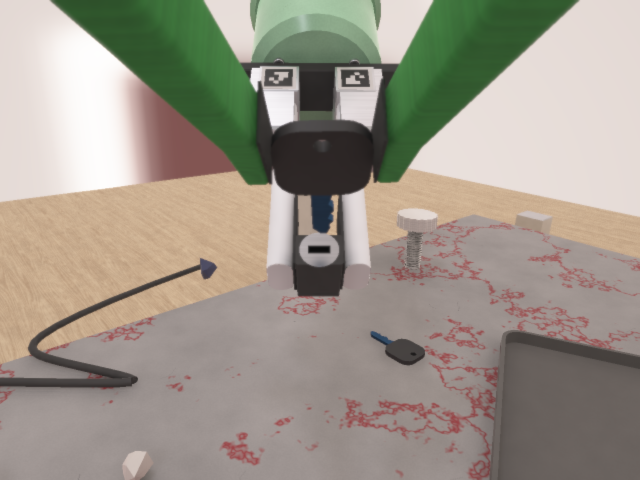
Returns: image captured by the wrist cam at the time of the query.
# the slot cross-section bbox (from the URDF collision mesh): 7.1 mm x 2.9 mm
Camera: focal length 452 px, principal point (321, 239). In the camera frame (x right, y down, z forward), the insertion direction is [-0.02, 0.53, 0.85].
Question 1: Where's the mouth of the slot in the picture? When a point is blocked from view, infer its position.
(319, 249)
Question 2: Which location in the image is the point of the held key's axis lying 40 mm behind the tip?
(322, 135)
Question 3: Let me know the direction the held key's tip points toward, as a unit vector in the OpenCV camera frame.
[0.01, 0.50, 0.87]
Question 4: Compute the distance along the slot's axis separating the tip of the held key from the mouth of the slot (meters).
0.010 m
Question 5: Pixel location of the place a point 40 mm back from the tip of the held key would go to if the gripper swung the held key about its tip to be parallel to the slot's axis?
(327, 130)
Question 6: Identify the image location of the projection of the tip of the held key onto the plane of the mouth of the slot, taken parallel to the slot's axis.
(322, 247)
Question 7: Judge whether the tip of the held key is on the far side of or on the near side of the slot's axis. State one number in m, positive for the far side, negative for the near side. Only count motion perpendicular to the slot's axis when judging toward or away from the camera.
+0.001
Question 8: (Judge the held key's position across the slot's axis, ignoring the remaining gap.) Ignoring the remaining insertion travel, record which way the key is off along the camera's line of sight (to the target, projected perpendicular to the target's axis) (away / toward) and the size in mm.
Away, 1 mm
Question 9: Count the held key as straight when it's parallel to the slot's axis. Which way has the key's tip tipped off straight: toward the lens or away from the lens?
Away from the lens, by 2°.
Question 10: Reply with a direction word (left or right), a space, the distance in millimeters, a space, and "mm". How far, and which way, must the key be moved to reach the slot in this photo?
left 1 mm
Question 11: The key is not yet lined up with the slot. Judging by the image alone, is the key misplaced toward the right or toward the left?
Toward the right
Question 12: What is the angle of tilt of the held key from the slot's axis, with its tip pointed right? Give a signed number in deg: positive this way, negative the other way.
+2
